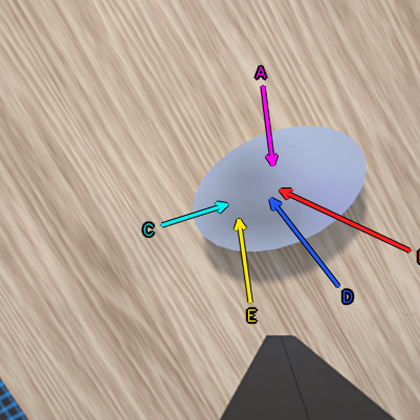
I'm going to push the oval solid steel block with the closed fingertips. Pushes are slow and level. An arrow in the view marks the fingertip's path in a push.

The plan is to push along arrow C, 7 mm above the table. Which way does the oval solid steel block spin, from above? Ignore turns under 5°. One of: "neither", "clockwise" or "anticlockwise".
neither
